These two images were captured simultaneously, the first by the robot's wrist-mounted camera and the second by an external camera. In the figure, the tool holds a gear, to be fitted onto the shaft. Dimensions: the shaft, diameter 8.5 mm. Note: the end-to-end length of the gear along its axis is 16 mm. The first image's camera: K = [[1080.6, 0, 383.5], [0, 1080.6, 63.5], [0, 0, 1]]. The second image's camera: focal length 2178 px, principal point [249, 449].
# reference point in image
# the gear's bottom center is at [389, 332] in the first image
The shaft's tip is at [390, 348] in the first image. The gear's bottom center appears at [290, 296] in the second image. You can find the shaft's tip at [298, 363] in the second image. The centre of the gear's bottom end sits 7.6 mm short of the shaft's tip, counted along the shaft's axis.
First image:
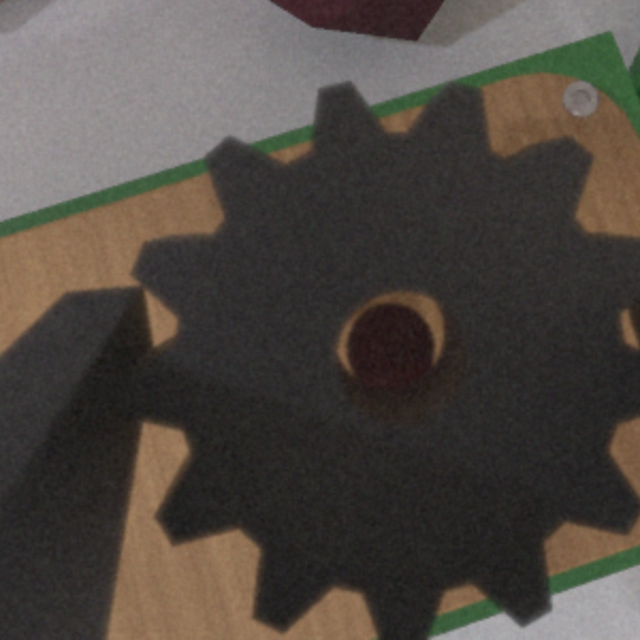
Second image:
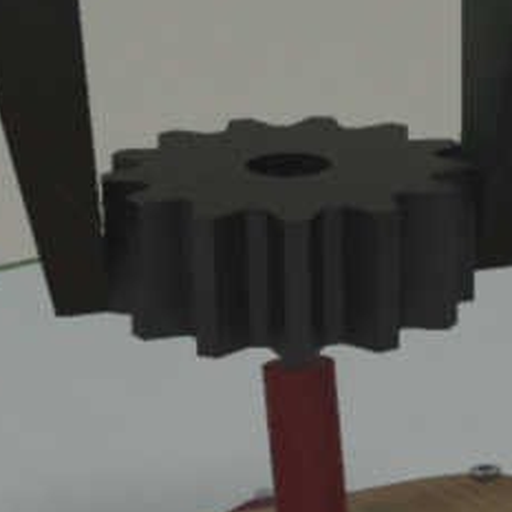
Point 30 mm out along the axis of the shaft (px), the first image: [389, 345]
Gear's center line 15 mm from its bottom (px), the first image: [401, 357]
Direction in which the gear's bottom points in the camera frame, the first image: [-0.06, 0.12, 0.99]
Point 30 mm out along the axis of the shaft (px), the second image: [274, 102]
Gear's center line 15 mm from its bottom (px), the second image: [288, 170]
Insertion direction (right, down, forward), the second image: [0.10, 0.96, 0.26]
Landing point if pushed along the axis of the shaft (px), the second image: [296, 360]
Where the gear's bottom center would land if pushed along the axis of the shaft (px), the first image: [389, 333]
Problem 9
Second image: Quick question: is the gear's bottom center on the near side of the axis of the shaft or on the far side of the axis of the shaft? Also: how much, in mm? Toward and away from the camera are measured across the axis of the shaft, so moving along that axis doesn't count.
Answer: Far side, 1.3 mm
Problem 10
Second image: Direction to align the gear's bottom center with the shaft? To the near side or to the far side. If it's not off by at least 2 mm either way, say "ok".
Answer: ok
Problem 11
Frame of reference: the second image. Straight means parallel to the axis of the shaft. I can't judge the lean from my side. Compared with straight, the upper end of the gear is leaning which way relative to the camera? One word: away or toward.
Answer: toward
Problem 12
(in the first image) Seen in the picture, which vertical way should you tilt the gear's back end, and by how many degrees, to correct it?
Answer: Up, 8.2°
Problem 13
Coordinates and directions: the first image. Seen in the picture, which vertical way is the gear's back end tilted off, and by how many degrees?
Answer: Down, 8.2°
